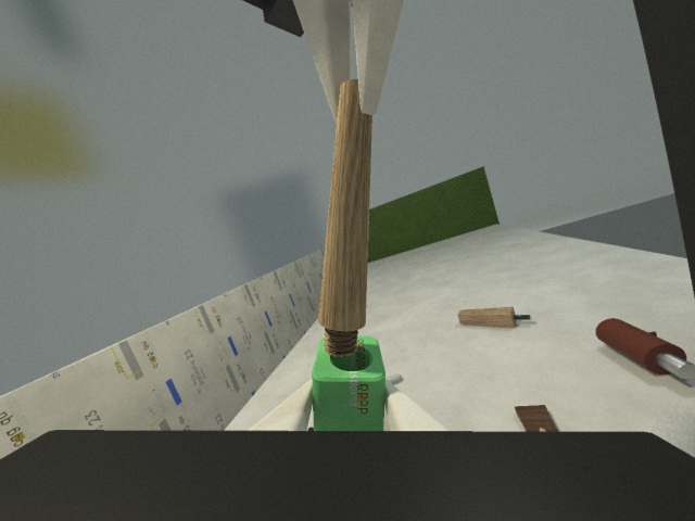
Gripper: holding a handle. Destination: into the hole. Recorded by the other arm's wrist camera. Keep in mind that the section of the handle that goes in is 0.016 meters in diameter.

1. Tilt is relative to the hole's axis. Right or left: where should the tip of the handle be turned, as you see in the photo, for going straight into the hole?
right
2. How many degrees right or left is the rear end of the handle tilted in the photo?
4° right.
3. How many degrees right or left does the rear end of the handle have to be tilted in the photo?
4° left.
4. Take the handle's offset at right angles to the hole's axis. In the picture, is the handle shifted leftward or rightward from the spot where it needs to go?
It's shifted leftward.
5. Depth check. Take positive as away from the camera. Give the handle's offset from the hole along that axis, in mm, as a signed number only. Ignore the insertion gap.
+2.6
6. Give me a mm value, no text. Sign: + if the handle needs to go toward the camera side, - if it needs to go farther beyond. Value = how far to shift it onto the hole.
2.6
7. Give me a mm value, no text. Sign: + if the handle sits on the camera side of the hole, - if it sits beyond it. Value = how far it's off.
-2.6
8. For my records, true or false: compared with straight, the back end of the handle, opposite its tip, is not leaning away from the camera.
False
